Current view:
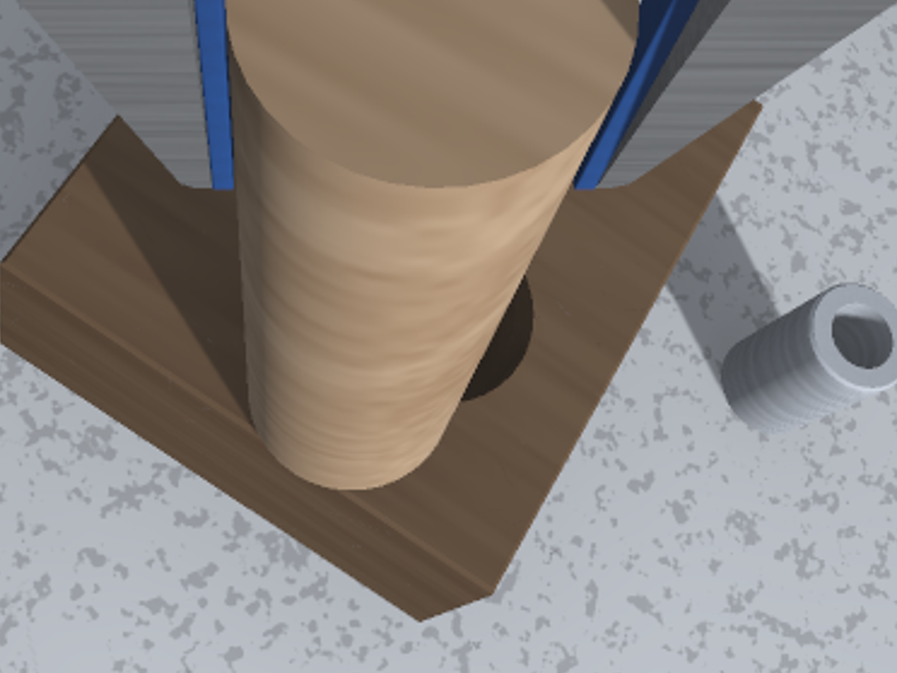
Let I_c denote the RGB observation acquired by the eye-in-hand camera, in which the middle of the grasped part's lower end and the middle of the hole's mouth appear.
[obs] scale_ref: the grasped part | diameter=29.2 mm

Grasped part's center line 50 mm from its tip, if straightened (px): (481, 241)
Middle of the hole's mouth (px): (434, 301)
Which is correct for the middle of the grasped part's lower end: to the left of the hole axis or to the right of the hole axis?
Left
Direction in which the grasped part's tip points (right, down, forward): [0.00, 0.23, 0.97]
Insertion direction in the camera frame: [-0.21, 0.23, 0.95]
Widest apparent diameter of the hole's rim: 212 px
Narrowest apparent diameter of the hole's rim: 187 px
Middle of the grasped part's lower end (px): (349, 391)
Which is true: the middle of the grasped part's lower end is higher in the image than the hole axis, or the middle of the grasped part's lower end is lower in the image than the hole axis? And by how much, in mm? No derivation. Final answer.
Lower, 16.7 mm
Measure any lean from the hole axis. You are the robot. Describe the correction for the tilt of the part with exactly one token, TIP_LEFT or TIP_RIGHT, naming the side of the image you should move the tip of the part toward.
TIP_LEFT
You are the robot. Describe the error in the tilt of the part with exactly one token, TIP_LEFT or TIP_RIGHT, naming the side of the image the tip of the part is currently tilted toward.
TIP_RIGHT
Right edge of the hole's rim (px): (533, 310)
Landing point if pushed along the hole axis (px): (342, 399)
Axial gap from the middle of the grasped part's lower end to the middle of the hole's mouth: 4.1 mm
